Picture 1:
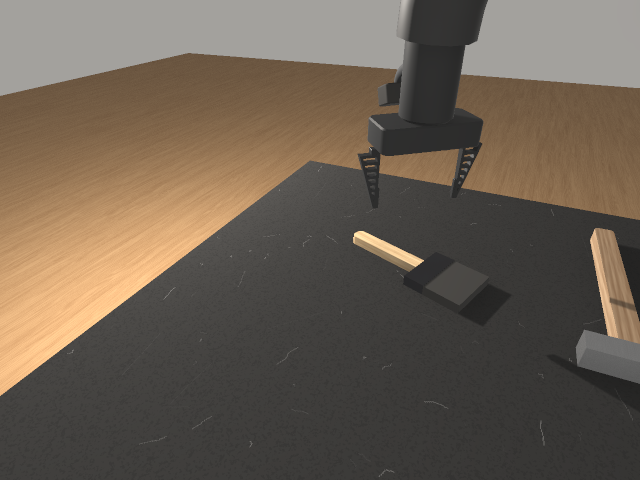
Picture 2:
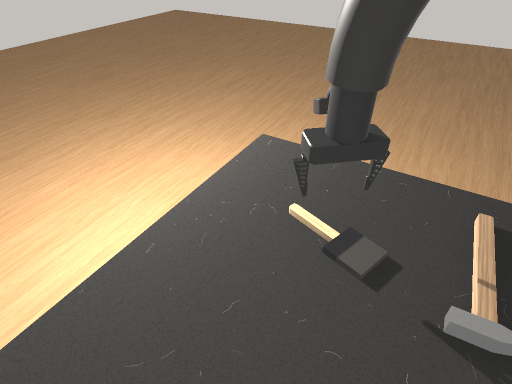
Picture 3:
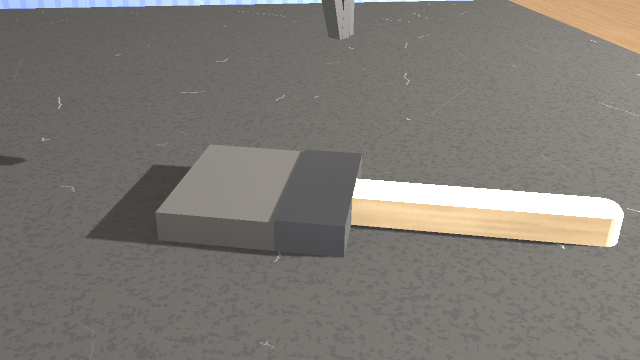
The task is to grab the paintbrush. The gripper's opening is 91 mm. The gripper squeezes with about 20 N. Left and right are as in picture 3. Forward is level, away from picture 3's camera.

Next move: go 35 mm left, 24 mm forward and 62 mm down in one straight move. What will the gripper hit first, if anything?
Nothing
